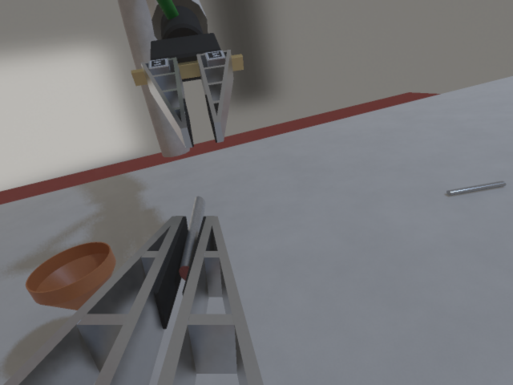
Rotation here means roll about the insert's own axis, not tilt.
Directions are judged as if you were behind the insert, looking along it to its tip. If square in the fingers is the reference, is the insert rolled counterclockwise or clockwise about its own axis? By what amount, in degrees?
counterclockwise, 21.9°
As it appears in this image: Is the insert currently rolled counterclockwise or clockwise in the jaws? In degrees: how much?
counterclockwise, 21.9°
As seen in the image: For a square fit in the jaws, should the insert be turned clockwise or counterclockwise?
clockwise
